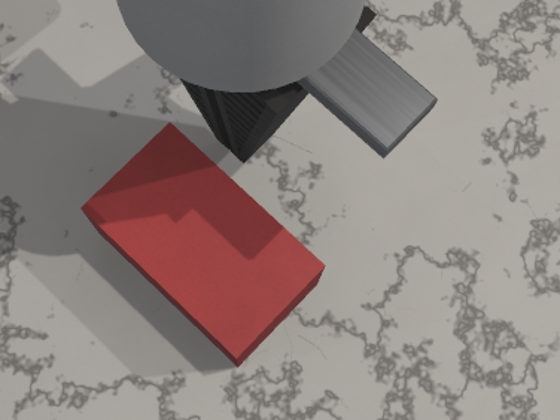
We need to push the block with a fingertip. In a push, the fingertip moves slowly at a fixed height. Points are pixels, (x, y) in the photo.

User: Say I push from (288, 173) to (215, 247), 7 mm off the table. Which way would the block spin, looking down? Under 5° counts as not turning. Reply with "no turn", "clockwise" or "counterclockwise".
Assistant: no turn
